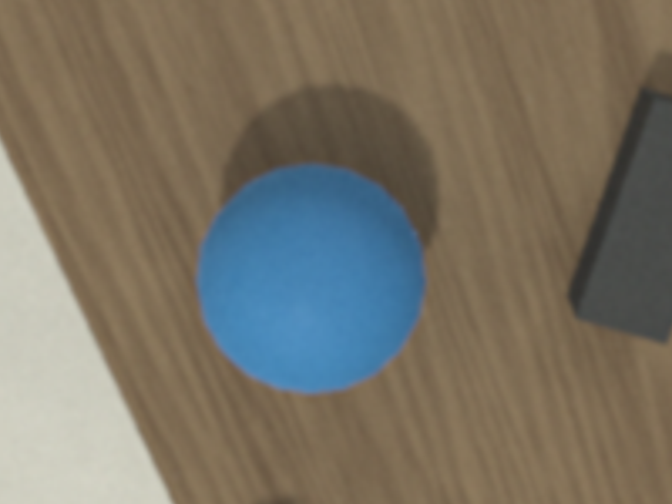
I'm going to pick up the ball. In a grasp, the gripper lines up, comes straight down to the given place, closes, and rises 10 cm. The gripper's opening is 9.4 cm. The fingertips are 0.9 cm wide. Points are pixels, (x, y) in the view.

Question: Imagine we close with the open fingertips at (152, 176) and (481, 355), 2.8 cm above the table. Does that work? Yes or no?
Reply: Yes
